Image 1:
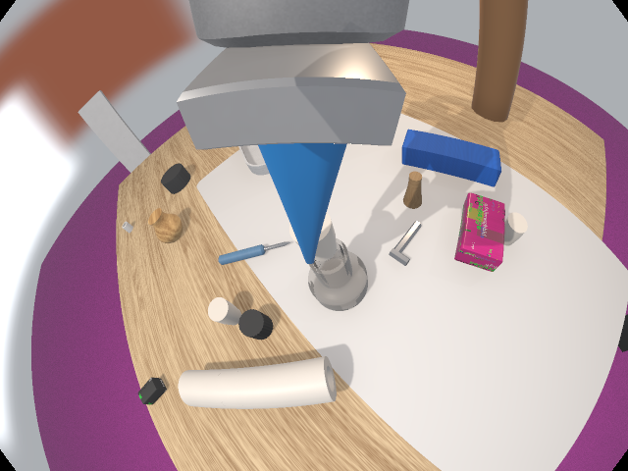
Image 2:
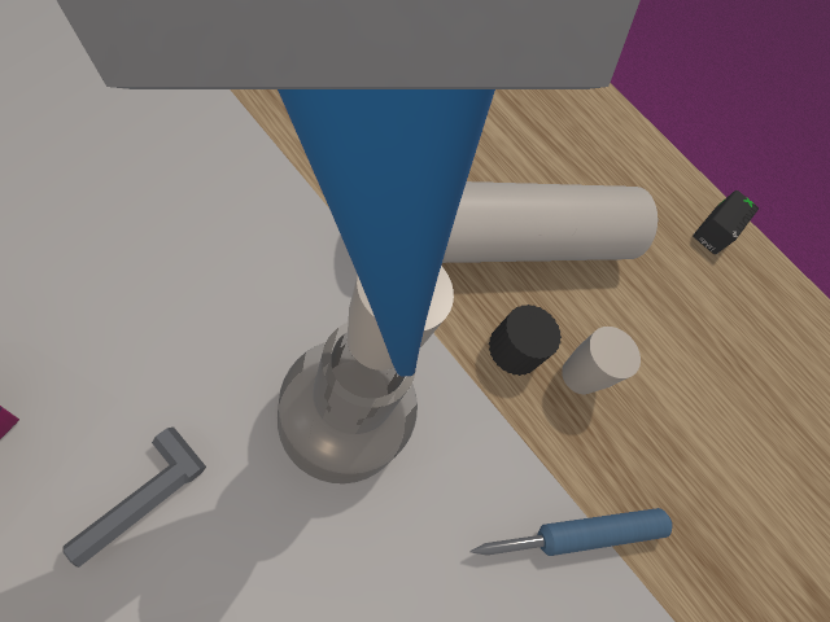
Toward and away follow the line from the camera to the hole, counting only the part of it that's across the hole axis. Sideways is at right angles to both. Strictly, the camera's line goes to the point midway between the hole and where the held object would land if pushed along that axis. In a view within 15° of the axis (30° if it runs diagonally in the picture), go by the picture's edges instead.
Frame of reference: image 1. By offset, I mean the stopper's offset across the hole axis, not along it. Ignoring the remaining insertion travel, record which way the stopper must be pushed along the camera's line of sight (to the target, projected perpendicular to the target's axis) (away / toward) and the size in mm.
Away, 1.0 mm
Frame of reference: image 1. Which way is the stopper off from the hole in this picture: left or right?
left
